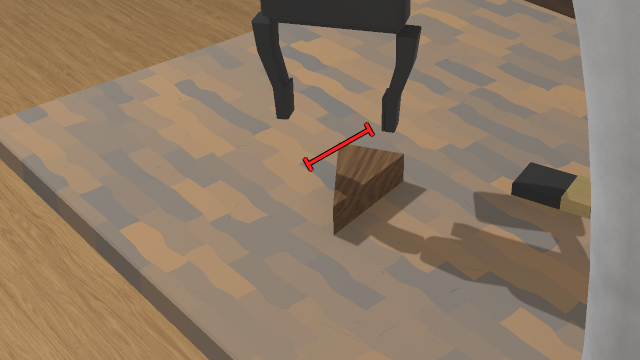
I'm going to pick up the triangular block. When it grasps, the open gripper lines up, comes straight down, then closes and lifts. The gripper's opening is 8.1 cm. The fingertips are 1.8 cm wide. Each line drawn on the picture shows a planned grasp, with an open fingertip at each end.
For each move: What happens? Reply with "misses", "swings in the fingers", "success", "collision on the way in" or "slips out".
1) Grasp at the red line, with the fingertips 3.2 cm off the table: misses
